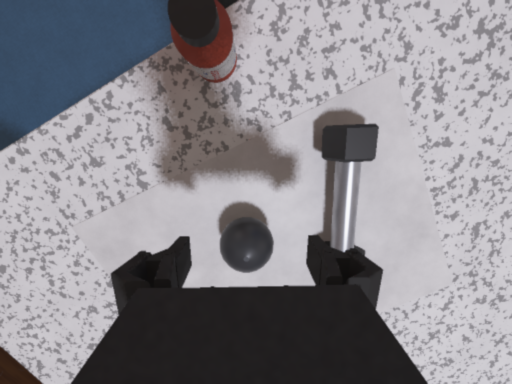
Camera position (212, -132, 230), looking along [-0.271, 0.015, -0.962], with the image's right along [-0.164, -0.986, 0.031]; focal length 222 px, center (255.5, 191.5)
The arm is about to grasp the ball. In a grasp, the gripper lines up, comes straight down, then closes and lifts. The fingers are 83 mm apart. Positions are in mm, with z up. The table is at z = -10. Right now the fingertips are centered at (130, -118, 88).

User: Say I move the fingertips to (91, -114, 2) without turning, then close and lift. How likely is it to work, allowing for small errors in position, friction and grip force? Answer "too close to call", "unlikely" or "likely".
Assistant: likely
